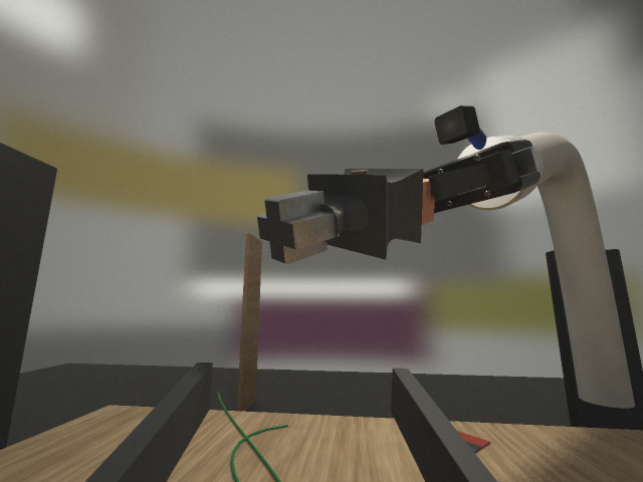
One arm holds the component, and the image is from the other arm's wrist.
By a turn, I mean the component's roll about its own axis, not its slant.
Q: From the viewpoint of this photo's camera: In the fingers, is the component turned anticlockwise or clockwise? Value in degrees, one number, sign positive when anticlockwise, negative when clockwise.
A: -20
